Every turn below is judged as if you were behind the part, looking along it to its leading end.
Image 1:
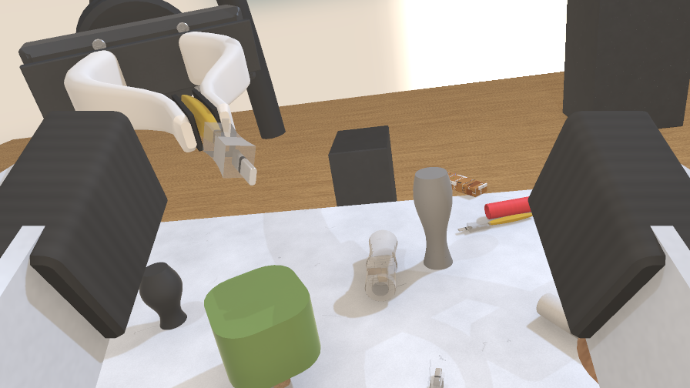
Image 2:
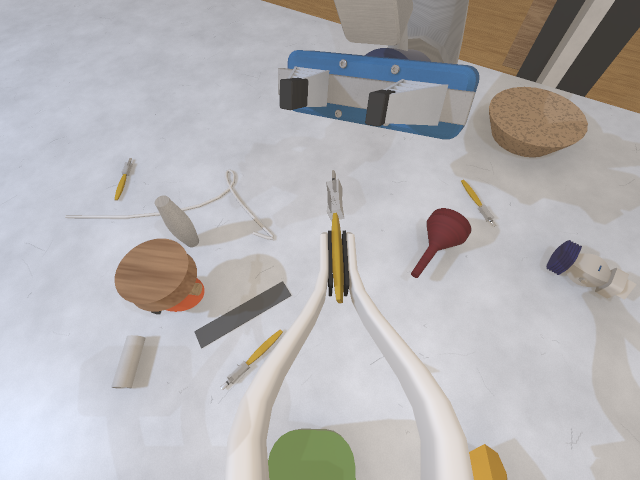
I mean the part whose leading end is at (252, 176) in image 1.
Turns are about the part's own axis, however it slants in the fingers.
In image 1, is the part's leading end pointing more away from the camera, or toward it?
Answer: toward

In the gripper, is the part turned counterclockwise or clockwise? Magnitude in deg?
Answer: 19 degrees counterclockwise
